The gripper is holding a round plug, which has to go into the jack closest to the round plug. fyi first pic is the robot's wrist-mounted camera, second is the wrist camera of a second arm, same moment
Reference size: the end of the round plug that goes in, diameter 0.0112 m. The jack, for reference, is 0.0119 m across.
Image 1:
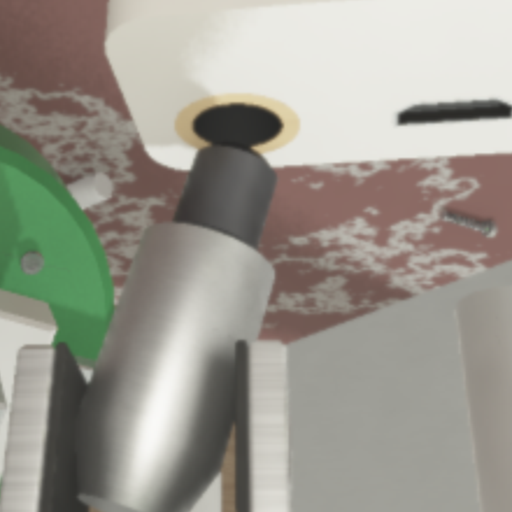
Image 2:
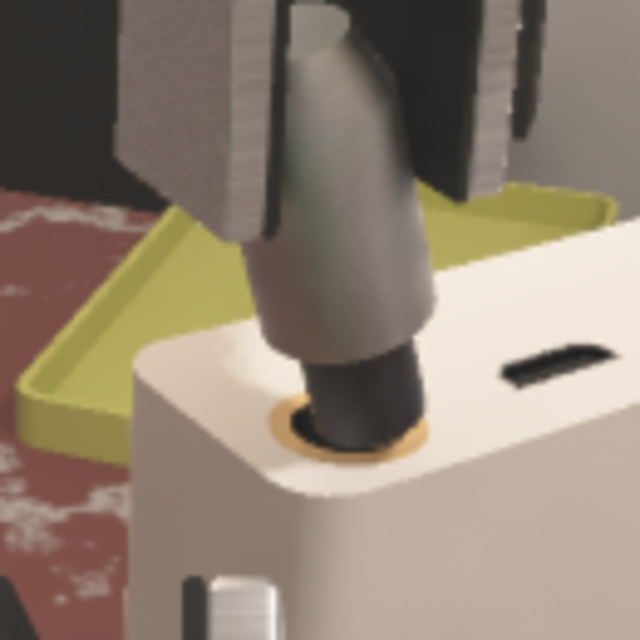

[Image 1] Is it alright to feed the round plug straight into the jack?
No. Tilt the round plug's rear end 16 deg to the right, pivoting on its tip. Shift the round plug 4.3 mm nearer to the camera. Then guide it straight in.
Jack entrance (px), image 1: [237, 126]
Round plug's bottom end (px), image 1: [239, 157]
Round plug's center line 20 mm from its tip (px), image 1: [193, 302]
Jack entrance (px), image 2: [348, 425]
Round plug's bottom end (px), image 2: [372, 424]
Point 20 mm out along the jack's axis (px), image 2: [361, 244]
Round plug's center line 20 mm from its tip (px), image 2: [336, 258]
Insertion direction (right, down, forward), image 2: [-0.04, 0.97, 0.24]
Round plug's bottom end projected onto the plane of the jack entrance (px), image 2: [371, 444]
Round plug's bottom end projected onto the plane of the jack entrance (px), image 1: [239, 142]
